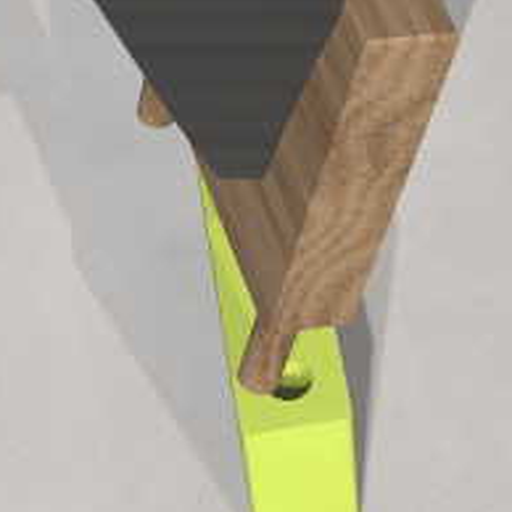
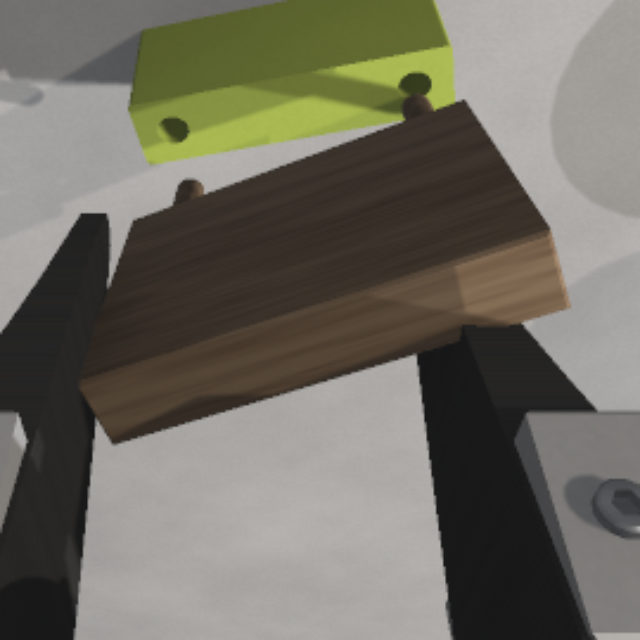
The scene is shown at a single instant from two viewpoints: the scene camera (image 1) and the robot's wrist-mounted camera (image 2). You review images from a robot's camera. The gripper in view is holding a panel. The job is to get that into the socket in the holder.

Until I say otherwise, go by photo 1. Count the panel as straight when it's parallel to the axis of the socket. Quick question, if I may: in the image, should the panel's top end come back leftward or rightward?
It should come back 16° leftward.
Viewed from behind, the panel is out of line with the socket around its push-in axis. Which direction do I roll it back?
Clockwise
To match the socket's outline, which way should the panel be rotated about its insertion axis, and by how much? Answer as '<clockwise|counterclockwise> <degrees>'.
clockwise 11
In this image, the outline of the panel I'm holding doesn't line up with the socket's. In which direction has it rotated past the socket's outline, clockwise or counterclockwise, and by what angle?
Counterclockwise, 11°.
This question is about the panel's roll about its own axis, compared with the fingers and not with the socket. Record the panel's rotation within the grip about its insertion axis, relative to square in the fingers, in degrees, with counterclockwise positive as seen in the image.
+22°
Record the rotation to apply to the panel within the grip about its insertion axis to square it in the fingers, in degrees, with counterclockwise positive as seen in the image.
-22°
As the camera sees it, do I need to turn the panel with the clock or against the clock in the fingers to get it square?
with
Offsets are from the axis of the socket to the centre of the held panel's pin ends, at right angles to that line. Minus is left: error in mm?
-6.3 mm
